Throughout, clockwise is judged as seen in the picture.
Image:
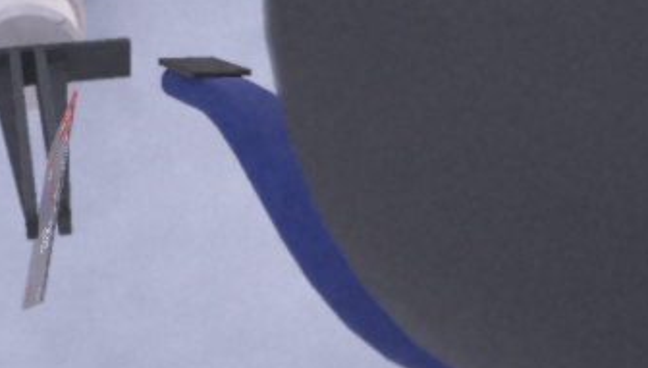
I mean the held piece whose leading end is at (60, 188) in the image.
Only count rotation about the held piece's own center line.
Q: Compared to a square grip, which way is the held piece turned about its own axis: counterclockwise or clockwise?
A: clockwise
